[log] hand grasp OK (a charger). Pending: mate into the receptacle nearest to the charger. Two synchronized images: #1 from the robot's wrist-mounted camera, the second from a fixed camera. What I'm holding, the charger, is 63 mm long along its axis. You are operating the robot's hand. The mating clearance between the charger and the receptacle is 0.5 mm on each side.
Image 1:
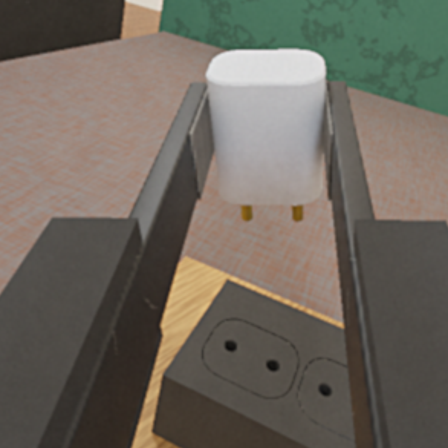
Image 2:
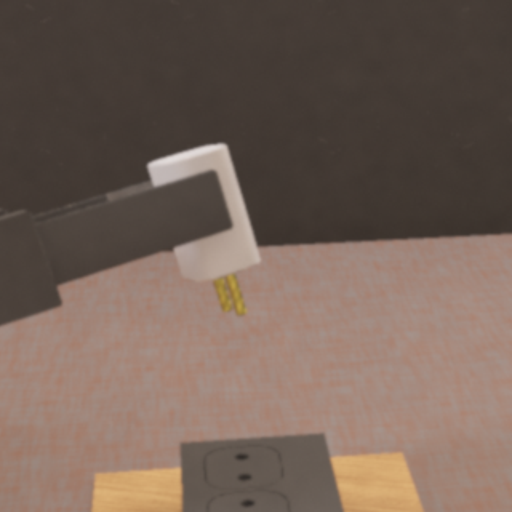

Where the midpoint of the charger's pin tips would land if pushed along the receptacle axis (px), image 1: (239, 348)
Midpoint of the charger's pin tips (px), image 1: (272, 218)
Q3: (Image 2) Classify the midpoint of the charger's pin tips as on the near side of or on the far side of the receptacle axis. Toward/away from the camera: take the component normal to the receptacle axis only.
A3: Far side
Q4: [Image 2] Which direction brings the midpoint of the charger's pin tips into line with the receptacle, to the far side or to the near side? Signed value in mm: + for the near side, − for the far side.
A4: 5.8
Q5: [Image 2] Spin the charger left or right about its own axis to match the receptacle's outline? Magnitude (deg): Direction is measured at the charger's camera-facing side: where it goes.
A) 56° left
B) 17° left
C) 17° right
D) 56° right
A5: B
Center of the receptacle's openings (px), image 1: (251, 355)
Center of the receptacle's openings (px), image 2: (243, 466)
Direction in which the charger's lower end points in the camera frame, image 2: [0.26, 0.92, 0.29]
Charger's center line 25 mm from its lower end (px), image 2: (215, 251)
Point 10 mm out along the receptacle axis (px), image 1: (256, 336)
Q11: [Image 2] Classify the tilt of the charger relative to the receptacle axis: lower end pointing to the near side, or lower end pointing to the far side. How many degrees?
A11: 10° to the near side
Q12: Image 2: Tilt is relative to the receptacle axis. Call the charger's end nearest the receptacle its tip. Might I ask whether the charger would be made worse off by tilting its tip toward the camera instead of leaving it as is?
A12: Yes
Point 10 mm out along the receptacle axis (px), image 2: (241, 444)
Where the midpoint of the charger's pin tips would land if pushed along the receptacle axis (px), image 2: (243, 460)
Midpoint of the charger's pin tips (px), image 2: (234, 312)
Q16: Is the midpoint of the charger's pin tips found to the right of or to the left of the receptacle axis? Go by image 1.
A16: Left
